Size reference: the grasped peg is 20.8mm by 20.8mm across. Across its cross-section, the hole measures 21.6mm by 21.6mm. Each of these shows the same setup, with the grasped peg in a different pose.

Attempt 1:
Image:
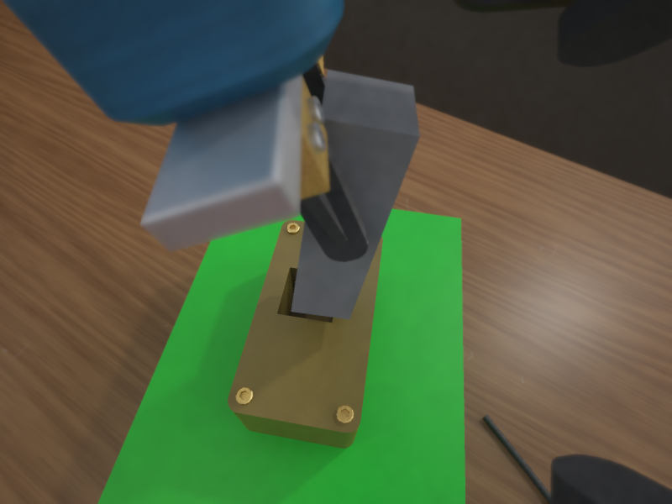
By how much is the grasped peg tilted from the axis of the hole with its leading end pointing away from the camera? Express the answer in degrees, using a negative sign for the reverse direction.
-4.1
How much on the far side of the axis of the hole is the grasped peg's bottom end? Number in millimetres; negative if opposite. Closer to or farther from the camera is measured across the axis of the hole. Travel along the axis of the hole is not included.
-5.4
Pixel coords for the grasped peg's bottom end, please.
x=322, y=291
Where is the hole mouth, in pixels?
x=310, y=293
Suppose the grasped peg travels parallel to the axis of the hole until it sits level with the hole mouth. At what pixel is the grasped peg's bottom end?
x=322, y=305
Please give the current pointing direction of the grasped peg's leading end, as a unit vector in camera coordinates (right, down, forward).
[-0.16, 0.62, 0.77]

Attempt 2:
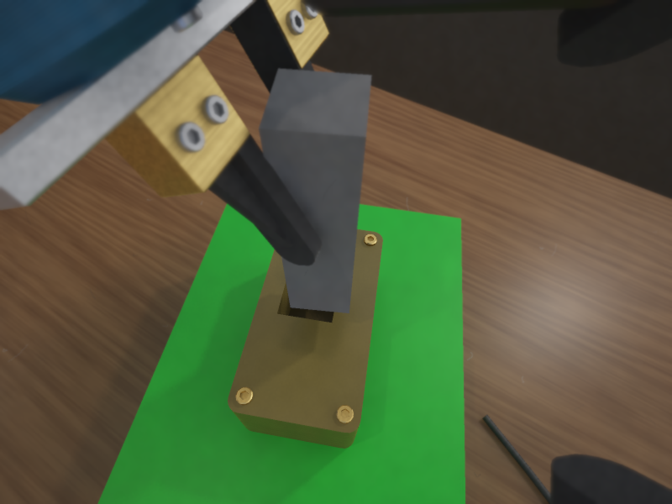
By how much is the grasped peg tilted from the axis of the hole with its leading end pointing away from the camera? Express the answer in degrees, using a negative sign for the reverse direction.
-0.1
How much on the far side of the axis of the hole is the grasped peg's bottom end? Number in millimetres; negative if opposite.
-4.0
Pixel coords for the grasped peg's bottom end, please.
x=323, y=284
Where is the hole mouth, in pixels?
x=310, y=293
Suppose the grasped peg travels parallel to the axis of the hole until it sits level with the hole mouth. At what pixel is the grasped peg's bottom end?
x=323, y=302
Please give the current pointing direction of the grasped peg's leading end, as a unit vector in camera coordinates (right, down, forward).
[-0.01, 0.57, 0.82]

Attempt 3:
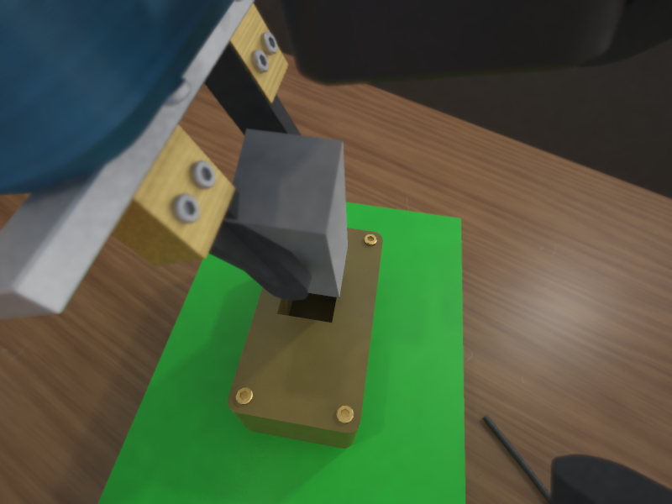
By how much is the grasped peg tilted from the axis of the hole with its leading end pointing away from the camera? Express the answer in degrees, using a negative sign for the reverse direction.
18.4
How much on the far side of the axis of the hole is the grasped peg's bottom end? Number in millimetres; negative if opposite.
6.4
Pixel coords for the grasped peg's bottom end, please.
x=317, y=267
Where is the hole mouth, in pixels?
x=310, y=293
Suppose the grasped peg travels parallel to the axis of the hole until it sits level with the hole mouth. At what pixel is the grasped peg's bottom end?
x=317, y=279
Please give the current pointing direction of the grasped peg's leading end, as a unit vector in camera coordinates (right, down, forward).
[0.04, 0.27, 0.96]

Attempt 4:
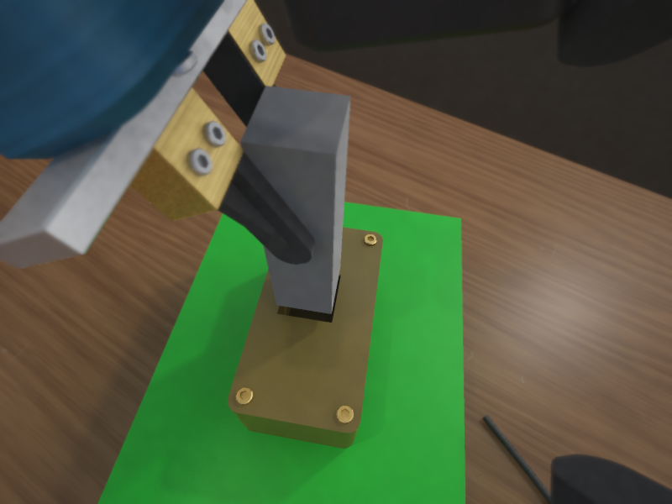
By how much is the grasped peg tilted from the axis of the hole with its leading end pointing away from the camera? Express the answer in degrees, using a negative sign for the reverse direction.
0.0
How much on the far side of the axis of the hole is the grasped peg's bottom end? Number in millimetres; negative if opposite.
0.0
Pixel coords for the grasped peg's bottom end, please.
x=309, y=285
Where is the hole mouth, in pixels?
x=310, y=293
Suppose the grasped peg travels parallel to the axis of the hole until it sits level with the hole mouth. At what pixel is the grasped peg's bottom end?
x=310, y=293
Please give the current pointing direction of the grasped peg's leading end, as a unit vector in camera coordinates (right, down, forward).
[-0.02, 0.57, 0.82]

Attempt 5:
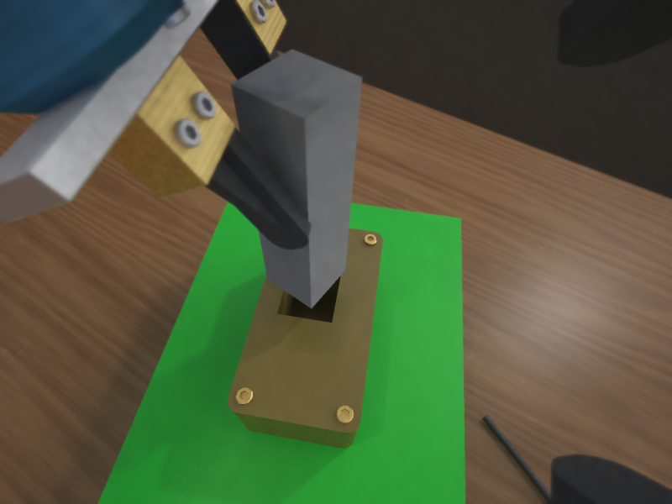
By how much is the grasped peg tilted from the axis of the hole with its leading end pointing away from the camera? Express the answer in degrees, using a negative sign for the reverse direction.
-3.1
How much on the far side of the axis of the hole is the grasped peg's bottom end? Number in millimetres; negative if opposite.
1.6
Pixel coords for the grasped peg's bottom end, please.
x=306, y=274
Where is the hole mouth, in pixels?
x=310, y=293
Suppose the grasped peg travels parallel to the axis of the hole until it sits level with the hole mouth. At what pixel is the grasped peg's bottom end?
x=307, y=290
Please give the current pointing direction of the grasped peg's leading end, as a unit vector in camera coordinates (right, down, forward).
[-0.03, 0.61, 0.79]

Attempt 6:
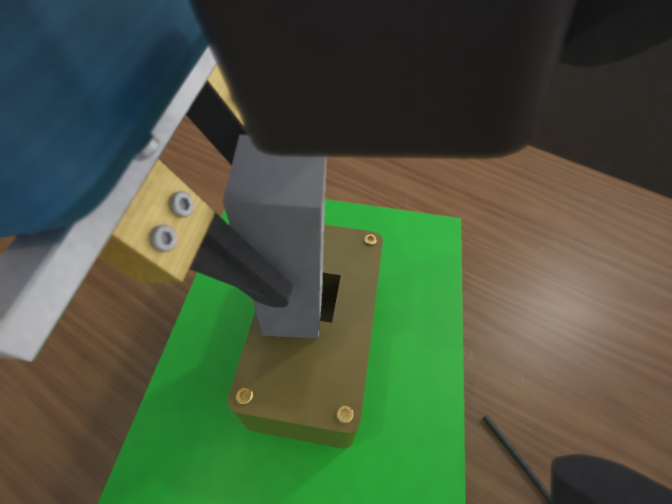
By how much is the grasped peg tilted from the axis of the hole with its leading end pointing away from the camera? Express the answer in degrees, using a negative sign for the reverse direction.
1.7
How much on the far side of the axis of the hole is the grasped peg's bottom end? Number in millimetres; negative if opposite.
-7.2
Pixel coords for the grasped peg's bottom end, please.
x=293, y=311
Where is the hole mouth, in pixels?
x=310, y=293
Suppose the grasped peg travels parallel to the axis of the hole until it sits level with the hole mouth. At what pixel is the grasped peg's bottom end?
x=293, y=312
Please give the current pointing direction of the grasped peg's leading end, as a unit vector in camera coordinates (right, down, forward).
[-0.04, 0.54, 0.84]

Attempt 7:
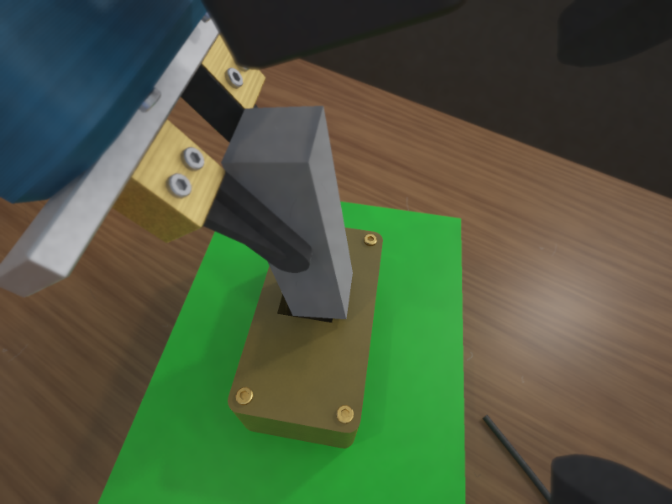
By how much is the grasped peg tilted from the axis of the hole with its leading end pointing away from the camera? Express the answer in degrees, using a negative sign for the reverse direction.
-2.3
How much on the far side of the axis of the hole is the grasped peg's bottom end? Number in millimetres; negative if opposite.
-1.3
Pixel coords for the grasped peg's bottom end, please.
x=323, y=293
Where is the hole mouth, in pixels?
x=310, y=293
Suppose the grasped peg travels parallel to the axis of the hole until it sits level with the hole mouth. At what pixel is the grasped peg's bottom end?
x=323, y=296
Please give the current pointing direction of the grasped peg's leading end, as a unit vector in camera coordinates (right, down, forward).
[0.13, 0.59, 0.80]

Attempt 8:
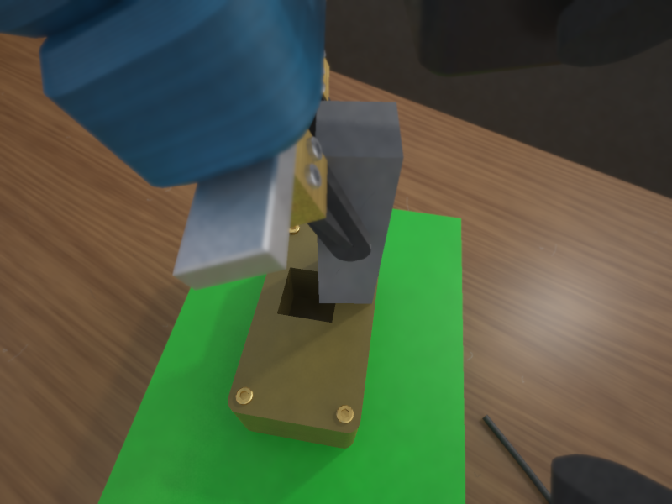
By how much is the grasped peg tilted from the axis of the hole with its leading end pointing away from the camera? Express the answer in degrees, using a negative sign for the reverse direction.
0.9
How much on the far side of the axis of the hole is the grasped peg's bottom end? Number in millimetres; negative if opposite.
6.3
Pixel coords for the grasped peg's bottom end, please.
x=345, y=280
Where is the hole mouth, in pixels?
x=310, y=293
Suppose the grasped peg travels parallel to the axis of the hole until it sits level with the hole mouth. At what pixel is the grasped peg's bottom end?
x=345, y=280
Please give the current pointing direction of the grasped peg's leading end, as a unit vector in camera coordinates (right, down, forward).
[-0.02, 0.55, 0.83]
